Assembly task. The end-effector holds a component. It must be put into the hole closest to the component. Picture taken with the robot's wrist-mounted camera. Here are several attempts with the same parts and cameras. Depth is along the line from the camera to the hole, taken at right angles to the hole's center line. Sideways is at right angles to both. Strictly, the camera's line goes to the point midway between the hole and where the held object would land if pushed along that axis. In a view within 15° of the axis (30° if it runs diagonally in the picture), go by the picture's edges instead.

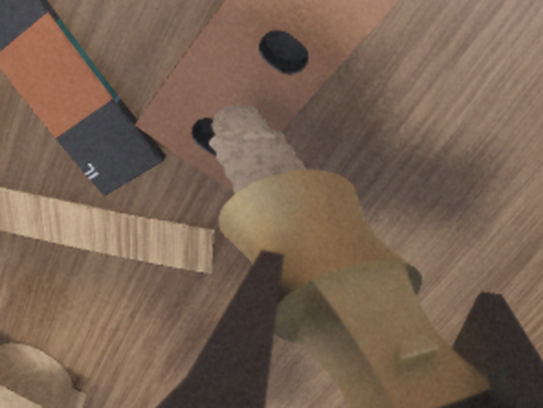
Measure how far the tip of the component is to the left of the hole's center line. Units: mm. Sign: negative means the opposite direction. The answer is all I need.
5

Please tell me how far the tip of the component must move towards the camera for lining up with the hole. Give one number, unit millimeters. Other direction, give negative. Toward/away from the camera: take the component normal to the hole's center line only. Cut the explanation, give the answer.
8

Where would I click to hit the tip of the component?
(236, 120)

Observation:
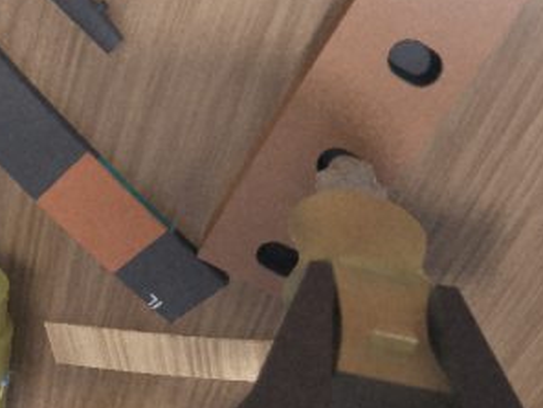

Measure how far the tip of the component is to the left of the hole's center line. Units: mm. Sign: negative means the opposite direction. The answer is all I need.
-2

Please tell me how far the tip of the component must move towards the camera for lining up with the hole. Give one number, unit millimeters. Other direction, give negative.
0

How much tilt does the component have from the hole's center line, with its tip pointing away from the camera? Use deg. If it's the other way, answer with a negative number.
5

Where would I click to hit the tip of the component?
(351, 172)

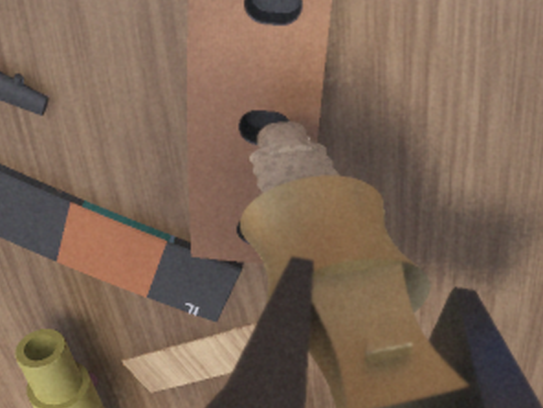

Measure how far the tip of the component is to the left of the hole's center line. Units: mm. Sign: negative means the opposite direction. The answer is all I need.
-4

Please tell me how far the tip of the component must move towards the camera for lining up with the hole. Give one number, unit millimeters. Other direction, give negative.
-3

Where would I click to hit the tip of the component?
(281, 136)

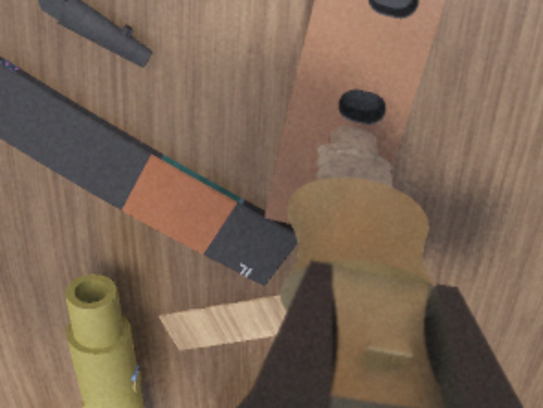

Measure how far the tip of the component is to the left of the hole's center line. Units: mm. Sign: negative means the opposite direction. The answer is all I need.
2

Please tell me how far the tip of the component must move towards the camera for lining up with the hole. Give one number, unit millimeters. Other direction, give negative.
-3

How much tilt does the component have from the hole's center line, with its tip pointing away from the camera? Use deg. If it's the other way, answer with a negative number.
0

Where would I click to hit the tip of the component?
(353, 142)

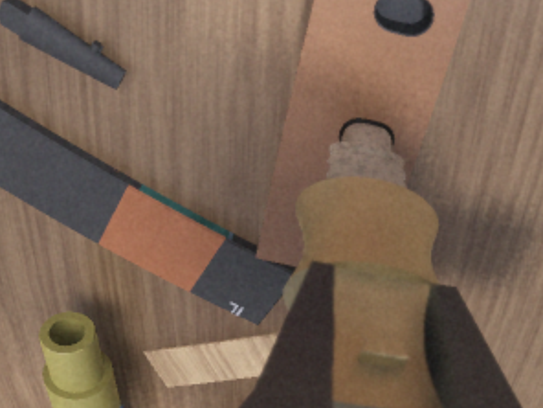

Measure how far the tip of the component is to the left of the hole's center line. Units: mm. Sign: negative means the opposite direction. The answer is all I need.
0

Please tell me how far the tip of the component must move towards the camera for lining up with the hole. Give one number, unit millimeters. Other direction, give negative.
0

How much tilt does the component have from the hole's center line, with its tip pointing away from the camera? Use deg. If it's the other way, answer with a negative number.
0

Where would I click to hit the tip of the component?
(366, 138)

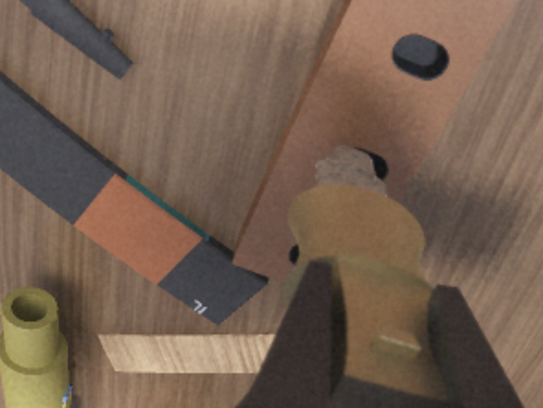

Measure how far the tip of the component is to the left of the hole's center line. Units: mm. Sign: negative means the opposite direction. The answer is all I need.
3

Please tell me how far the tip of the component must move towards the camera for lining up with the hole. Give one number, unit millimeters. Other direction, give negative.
-2

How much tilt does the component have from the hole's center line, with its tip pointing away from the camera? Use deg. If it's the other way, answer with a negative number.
6

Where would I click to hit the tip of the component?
(349, 162)

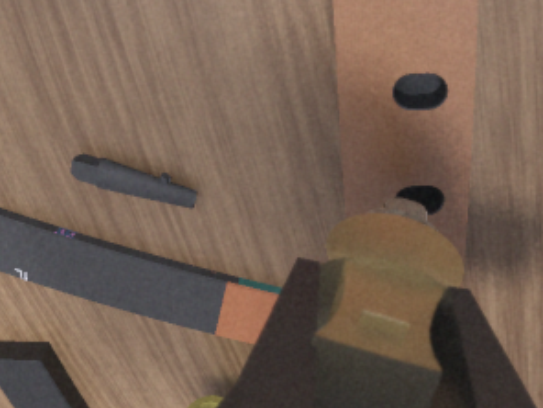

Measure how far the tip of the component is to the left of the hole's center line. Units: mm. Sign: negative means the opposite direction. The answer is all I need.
4

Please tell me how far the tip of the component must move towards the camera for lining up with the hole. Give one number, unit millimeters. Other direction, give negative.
-3

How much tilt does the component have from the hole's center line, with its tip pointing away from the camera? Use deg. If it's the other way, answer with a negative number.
21

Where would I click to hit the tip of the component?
(404, 214)

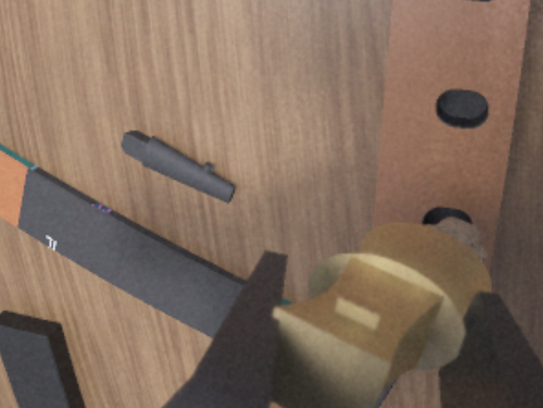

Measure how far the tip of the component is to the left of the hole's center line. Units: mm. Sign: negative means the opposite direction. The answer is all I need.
-3

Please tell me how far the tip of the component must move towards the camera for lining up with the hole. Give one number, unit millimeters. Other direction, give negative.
-3

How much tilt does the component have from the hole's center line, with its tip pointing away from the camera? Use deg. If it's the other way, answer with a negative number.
12

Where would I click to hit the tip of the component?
(459, 235)
